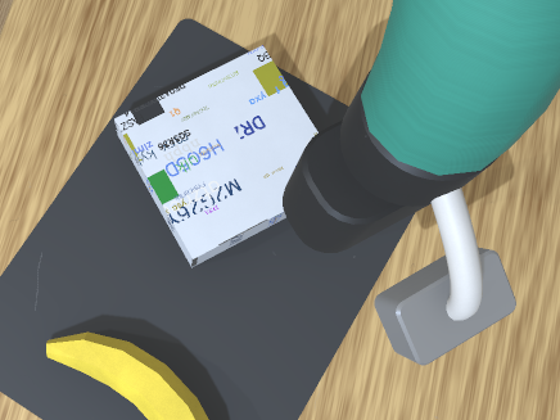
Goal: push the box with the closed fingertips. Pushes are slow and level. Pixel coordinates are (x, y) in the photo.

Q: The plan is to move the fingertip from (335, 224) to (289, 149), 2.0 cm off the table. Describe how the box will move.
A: It slides, and turns counterclockwise by about 20° (seen from above).
